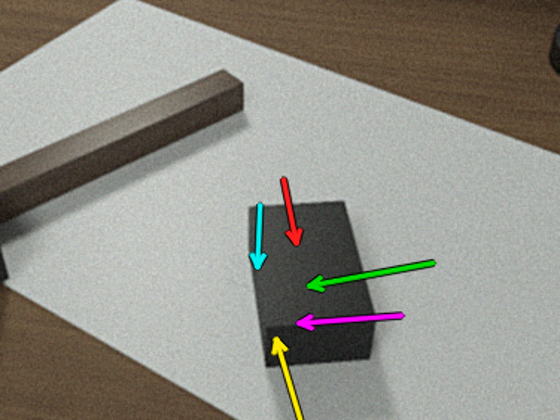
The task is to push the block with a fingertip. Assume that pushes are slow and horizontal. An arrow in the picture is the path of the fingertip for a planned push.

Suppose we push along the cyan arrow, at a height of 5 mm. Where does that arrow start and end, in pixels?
From [260, 205] to [257, 266]

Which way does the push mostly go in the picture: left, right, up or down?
down

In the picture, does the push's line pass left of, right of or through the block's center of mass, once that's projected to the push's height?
Left of it

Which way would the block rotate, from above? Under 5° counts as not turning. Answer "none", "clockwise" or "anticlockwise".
anticlockwise
